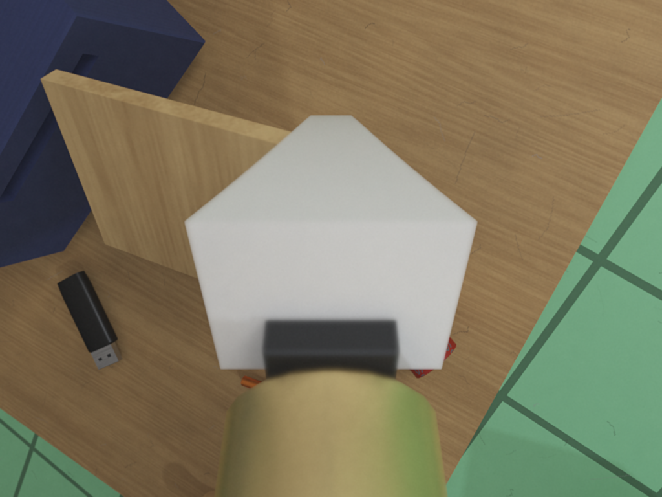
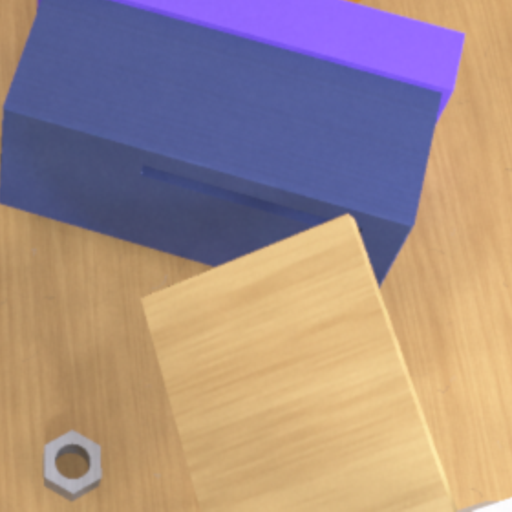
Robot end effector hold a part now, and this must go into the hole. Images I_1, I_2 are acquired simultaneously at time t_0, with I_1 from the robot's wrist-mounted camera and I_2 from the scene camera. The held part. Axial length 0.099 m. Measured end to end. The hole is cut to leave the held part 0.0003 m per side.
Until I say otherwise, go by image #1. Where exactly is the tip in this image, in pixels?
[82, 166]
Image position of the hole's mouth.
[45, 133]
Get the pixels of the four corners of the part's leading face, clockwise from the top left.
[39, 78], [55, 69], [115, 233], [104, 243]
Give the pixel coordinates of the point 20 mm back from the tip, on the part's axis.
[134, 183]
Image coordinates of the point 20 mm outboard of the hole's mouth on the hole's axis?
[84, 178]
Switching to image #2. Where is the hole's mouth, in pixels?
[250, 201]
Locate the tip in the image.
[245, 259]
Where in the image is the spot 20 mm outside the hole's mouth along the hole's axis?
[233, 264]
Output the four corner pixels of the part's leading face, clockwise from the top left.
[140, 297], [347, 213], [354, 219], [148, 302]
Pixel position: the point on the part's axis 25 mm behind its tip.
[272, 343]
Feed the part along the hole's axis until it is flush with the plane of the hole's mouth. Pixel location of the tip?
[260, 203]
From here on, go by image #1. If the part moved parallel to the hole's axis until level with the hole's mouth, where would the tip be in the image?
[47, 126]
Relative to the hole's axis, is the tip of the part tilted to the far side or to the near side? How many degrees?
Far side, 19 degrees
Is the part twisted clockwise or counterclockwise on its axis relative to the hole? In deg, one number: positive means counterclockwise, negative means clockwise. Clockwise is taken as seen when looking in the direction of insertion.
30
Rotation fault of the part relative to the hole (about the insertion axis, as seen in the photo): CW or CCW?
CCW
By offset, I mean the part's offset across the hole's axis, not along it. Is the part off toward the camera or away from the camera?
toward the camera
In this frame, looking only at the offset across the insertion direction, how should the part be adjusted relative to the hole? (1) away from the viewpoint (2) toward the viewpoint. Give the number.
1
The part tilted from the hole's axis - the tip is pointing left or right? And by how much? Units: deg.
Left, 24 degrees
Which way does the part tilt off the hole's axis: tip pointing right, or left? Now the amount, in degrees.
Left, 24 degrees
